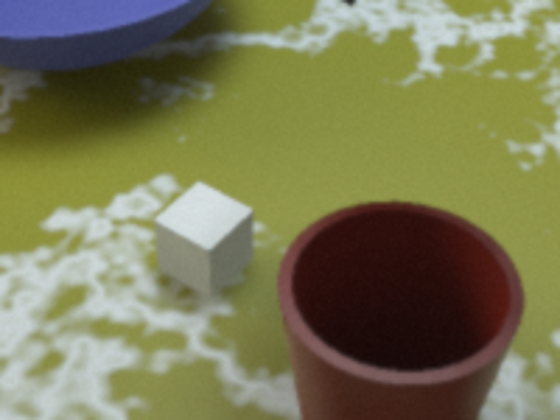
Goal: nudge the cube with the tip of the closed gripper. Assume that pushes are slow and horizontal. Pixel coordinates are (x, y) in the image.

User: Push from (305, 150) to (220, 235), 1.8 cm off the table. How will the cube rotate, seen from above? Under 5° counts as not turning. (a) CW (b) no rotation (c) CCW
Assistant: a
